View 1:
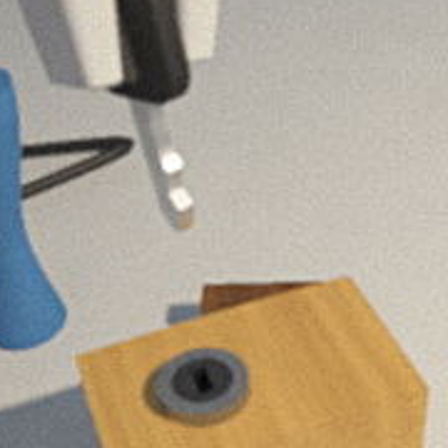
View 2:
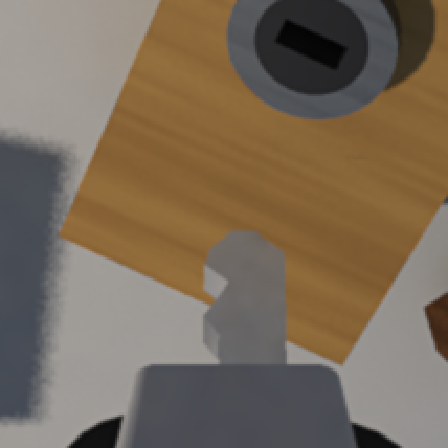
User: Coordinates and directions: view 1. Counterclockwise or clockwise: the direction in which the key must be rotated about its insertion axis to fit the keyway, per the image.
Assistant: clockwise

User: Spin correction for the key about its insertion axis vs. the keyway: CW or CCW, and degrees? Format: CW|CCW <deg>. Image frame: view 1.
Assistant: CW 20.3

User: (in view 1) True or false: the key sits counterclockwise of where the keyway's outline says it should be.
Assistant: True.

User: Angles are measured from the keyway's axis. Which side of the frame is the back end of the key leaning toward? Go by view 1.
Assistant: Left

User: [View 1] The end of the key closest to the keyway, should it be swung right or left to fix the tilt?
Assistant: It should be swung left.

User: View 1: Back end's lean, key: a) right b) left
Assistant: b

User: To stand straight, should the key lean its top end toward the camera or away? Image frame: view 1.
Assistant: toward

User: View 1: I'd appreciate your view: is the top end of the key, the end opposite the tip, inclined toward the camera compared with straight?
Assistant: No

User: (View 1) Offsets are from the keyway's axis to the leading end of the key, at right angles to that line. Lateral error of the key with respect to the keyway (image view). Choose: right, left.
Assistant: Right

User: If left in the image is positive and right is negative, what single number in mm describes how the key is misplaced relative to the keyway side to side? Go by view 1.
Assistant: -1 mm
